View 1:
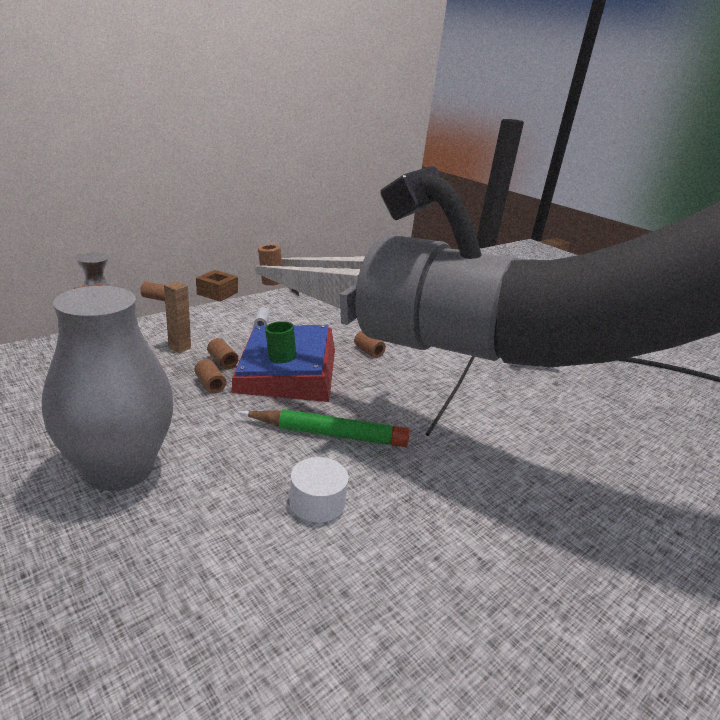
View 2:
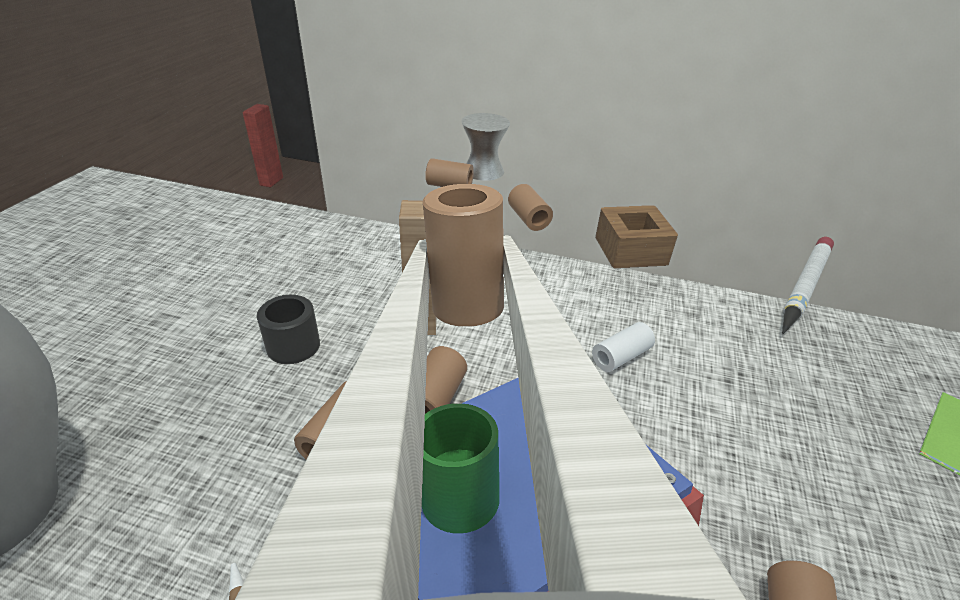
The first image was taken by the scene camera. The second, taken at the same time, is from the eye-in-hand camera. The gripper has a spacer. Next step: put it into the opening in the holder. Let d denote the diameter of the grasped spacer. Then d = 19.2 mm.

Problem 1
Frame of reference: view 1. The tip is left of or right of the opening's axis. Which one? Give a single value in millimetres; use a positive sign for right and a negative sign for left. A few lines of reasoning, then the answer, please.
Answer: Tip at [273, 281], opening at [279, 327]
Gap along the axis ≈ 40.7 mm
Pushed straight in, it lands at [277, 323]
Its miss has a component of 1.2 px left
Scale that way ≈ 1.11 px/mm
Offset = 1.2 / 1.11 = 1.1 mm
So: -1.1

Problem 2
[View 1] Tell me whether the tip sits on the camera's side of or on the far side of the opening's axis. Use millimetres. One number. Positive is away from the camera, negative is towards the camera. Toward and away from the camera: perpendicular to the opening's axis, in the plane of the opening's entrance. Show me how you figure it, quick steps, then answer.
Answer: View 1: tip at [273, 281], opening at [279, 327]
View 2: tip at [468, 306], opening at [455, 433]
Let g be the gap along the axis, d the offset away from view 1's camera, and s the offset to the right in view 1
s ≈ -1.1 mm
In view 1 it looks 40.5 mm out along the axis: 0.91 g + 0.42 d = 40.5
In view 2 it looks 6.2 mm across the axis (right is positive): 0.79 d + 0.61 s = 6.2
Solving: g = 40.5 mm, d = 8.7 mm
So: 8.7
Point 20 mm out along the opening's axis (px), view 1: [277, 306]
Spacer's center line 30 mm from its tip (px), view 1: [269, 248]
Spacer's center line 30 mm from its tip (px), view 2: [462, 200]
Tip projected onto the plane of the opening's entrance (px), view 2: [474, 416]

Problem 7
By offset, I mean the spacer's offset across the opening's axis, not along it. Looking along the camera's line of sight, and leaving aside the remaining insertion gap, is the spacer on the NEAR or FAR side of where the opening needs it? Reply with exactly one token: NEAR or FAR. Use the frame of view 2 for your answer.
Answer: FAR

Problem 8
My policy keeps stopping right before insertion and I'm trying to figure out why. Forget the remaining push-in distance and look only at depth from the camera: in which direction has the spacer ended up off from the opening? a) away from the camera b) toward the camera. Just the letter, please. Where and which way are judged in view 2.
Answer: a
